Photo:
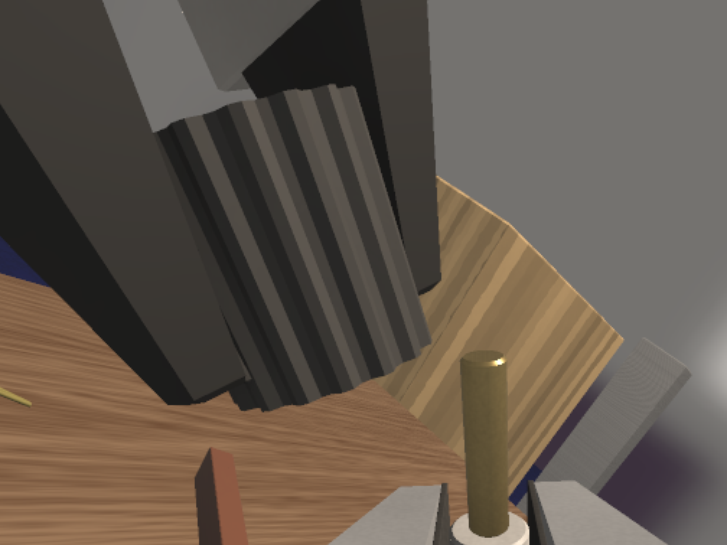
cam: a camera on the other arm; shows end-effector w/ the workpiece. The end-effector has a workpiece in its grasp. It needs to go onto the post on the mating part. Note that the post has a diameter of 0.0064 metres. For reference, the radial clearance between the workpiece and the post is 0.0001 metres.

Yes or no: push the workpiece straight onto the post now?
No. Swing the workpiece's tail end 12.6 deg right and 2.5 deg closer to the camera, pivoting on its leading end. Shift the workpiece 18.4 mm right and 9.3 mm farther from the camera. Then push it straight on.
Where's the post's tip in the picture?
(483, 356)
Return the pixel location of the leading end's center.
(334, 367)
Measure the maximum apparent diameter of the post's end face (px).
40 px
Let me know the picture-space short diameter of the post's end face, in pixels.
12 px
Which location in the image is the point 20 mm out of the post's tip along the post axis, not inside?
(477, 184)
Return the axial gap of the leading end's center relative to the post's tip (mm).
2.8 mm
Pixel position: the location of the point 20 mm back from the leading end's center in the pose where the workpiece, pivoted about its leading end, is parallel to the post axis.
(299, 164)
